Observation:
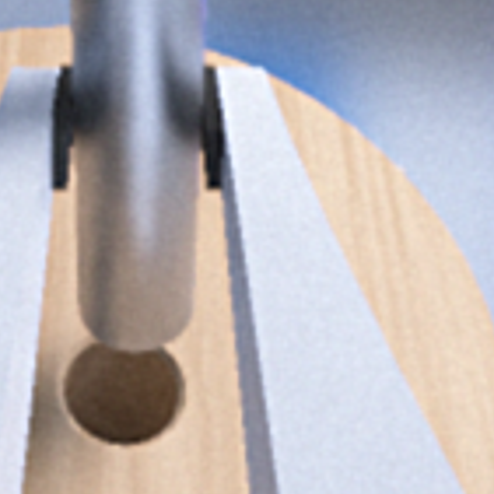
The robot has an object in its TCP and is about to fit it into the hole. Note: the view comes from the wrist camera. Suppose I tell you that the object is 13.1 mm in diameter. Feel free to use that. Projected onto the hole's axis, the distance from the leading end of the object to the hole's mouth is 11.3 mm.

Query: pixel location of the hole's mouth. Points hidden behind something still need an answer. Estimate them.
x=121, y=386
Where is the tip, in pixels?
x=136, y=301
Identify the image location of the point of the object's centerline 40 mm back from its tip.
x=138, y=26
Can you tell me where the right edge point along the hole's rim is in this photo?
x=178, y=401
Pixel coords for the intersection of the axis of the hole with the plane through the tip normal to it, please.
x=135, y=326
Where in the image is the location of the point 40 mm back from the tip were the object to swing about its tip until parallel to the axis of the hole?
x=193, y=44
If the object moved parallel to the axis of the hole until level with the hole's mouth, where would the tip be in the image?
x=122, y=361
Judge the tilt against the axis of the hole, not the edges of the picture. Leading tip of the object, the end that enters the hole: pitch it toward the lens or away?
Away
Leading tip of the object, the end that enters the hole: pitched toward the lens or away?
Toward the lens
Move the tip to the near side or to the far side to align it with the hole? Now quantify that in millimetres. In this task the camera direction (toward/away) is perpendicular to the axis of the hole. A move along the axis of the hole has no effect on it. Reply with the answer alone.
near side, 3.2 mm
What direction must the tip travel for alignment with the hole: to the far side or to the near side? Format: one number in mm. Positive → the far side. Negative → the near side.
-3.2
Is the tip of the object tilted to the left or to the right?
The tip is tilted to the right.
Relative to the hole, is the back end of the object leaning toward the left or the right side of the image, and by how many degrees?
Toward the left side, 8 degrees
